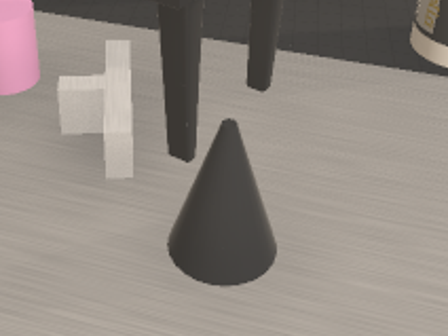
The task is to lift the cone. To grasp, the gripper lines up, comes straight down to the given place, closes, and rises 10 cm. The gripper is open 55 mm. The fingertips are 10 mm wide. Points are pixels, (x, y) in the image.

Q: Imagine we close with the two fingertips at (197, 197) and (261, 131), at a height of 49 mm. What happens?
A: It's held firmly, and lifts cleanly.
